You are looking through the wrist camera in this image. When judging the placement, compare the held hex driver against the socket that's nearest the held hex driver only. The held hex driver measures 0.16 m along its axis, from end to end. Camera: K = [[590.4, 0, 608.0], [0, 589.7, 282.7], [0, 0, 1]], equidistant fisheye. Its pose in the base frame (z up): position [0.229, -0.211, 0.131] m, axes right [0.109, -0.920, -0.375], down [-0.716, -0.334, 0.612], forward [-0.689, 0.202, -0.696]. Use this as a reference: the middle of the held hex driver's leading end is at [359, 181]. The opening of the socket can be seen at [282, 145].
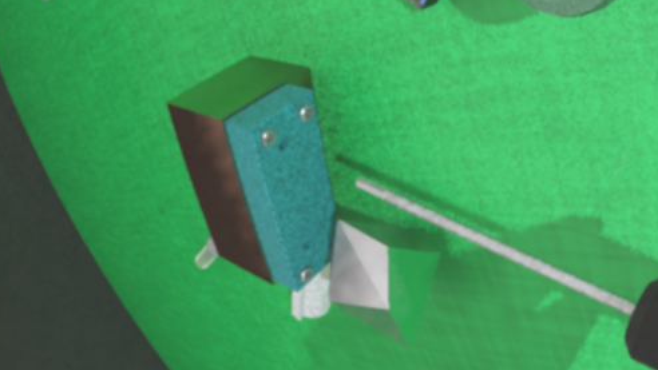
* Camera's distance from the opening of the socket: 19.9 cm
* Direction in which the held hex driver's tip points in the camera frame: [-0.89, -0.41, 0.20]
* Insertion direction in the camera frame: [-0.92, -0.33, 0.20]
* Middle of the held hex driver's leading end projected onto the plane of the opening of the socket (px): [258, 146]
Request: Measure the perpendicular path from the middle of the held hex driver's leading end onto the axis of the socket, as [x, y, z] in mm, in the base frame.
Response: [-4.8, 0.0, -9.3]
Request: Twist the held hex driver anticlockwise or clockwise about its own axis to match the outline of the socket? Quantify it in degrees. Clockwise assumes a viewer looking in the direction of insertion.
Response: Unclear from this view: probably between 19 degrees clockwise and 26 degrees anticlockwise. I'd look again from closer, or from another side.
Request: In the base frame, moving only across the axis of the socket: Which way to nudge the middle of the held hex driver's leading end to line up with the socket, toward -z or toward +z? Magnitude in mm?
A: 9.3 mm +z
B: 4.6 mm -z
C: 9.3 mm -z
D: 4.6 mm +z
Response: C
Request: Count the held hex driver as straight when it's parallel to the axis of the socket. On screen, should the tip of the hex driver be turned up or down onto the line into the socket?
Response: down
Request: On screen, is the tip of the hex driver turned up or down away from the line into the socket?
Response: up
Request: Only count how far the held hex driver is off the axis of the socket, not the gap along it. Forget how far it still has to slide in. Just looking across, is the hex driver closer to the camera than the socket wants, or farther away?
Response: closer
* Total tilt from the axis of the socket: 4 degrees
